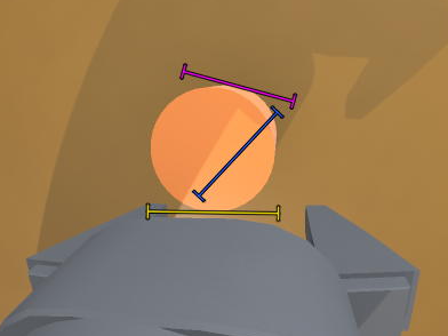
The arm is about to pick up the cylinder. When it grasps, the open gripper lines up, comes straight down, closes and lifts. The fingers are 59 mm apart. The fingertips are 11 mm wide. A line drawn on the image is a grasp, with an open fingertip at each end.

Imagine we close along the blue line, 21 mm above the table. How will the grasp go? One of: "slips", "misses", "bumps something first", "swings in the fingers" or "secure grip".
secure grip
